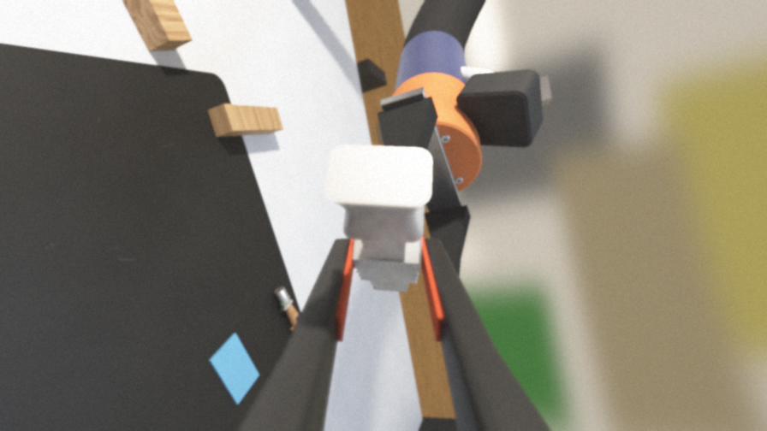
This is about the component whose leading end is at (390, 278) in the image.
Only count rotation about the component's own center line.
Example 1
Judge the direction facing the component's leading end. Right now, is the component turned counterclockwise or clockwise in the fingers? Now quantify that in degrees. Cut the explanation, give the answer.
4° counterclockwise

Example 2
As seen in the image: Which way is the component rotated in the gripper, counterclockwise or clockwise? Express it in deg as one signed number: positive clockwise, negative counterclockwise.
4

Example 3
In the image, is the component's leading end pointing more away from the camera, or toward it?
Away
